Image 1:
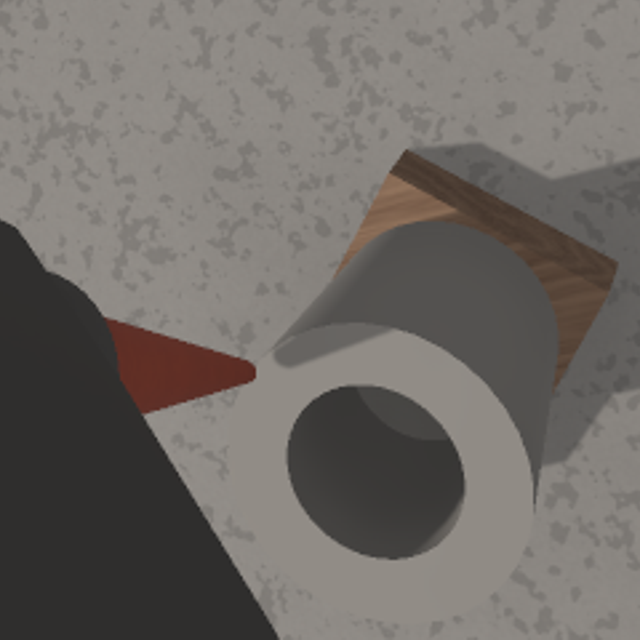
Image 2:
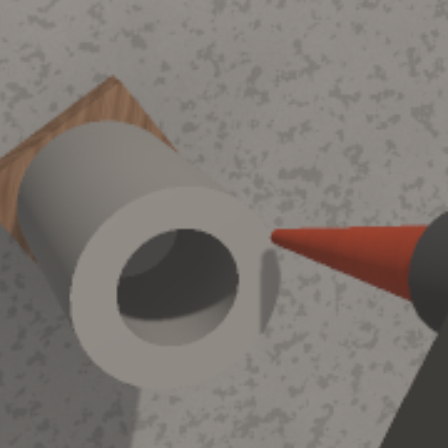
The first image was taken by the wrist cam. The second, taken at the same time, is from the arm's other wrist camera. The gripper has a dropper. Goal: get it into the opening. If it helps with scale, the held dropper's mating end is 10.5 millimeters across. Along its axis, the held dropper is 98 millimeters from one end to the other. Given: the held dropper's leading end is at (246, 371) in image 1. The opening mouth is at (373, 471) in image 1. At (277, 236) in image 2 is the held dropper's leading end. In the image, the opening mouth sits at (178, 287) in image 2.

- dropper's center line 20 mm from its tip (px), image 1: (155, 370)
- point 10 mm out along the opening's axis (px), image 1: (357, 504)
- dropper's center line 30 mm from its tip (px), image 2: (403, 260)
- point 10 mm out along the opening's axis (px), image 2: (194, 305)
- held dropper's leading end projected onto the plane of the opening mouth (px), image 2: (271, 232)
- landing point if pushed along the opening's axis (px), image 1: (252, 364)
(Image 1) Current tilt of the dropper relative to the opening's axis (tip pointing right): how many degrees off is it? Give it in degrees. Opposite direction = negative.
+10
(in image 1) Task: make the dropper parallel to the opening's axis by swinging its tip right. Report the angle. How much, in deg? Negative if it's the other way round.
-10
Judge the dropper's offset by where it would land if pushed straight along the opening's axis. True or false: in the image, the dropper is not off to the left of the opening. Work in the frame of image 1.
False
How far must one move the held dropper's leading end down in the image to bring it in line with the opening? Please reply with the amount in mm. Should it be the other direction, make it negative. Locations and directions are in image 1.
+8.5
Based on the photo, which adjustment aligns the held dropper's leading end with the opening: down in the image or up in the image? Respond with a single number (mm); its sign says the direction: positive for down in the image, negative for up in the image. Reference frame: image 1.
+8.5
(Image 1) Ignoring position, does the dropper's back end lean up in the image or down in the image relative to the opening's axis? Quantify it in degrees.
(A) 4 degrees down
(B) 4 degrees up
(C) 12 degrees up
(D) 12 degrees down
C
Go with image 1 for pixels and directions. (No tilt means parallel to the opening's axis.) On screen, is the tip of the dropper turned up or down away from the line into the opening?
down
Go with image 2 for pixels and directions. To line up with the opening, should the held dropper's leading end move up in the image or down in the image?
down
